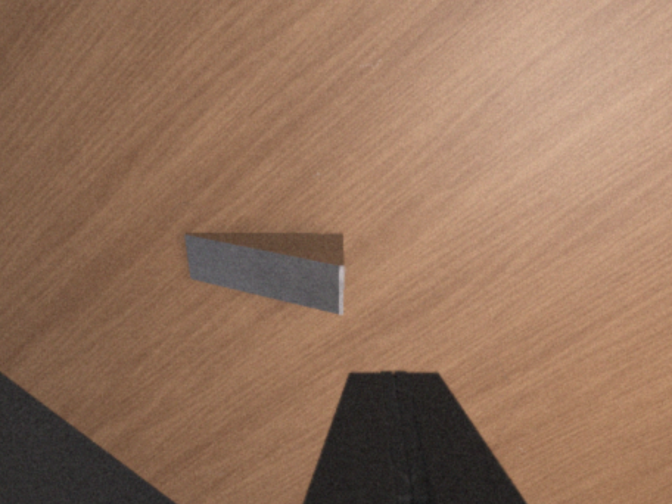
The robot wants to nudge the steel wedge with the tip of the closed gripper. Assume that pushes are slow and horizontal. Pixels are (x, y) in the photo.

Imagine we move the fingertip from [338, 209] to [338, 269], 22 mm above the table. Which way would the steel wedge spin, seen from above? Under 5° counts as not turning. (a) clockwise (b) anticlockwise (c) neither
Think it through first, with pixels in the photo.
In the photo, it goes mostly down.
The center of mass is at [286, 266]. Projected to the push's height, it's at [284, 272].
The push's line passes right of the center of mass.
Pushing down, right of the center of mass, turns it clockwise.
Answer: a
